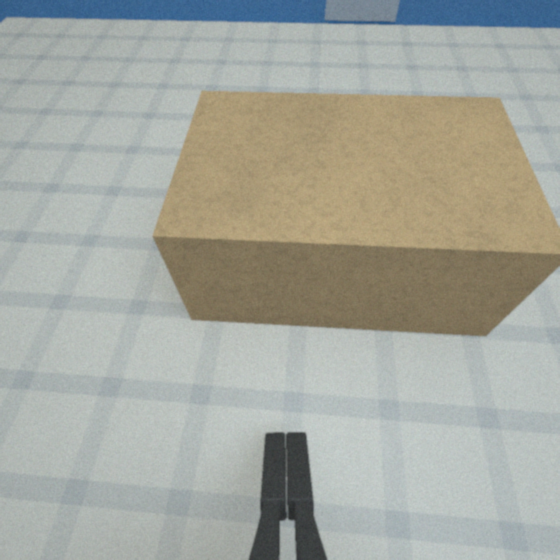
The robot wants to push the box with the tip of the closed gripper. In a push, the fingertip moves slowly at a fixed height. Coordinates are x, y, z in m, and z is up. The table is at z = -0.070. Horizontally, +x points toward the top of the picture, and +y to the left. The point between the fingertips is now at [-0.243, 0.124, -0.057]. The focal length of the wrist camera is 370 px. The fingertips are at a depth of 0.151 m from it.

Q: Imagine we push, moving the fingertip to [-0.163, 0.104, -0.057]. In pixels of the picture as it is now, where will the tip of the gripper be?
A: [322, 278]

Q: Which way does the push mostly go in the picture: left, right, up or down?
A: up

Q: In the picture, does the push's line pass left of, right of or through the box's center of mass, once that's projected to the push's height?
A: Through it

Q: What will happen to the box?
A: It slides along with almost no turn.

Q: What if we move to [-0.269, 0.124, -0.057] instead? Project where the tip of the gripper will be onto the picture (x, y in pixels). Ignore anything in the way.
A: [286, 516]

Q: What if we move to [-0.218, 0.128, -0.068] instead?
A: [275, 388]

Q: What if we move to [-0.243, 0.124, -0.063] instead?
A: [285, 443]

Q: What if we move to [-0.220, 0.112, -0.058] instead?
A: [311, 384]

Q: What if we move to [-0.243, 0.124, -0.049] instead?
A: [285, 436]

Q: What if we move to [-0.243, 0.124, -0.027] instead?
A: [285, 423]

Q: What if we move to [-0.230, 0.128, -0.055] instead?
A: [274, 406]
